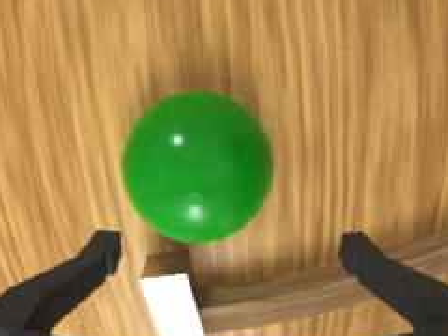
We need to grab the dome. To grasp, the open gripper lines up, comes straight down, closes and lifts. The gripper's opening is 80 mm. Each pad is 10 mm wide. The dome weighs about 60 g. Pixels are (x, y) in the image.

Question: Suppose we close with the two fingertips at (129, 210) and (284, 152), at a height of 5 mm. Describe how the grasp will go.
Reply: It's held firmly, and lifts cleanly.
